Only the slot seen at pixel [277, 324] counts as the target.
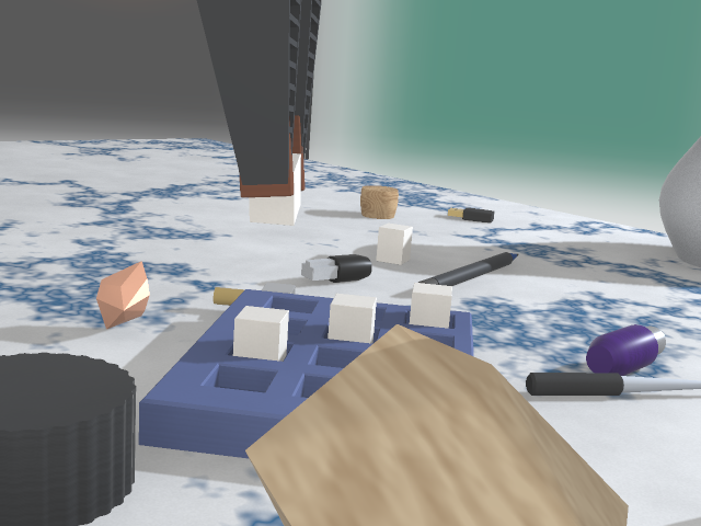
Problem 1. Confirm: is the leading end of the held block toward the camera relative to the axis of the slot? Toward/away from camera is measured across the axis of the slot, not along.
yes
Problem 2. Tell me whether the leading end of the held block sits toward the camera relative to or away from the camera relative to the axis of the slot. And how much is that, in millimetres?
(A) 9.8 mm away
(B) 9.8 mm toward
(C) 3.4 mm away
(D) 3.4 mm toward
B
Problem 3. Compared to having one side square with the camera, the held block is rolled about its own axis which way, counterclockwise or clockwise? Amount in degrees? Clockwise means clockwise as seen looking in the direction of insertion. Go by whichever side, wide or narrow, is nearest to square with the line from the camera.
clockwise, 11 degrees
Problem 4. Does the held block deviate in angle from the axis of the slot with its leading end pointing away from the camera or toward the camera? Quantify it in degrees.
away, 19 degrees
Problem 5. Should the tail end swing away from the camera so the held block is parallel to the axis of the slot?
yes
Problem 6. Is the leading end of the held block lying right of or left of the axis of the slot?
left
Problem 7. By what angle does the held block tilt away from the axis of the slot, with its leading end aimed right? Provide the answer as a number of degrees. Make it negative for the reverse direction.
3
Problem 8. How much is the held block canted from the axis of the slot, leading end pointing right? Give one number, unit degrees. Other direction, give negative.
3
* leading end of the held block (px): (275, 213)
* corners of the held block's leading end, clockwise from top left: (258, 201), (300, 204), (293, 226), (249, 222)
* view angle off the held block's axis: 60 degrees
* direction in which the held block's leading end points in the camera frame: [-0.03, 0.84, 0.54]
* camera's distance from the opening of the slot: 33.1 cm
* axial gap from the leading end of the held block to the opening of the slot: 44.7 mm
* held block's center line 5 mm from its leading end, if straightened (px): (276, 199)
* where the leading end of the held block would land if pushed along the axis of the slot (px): (269, 332)
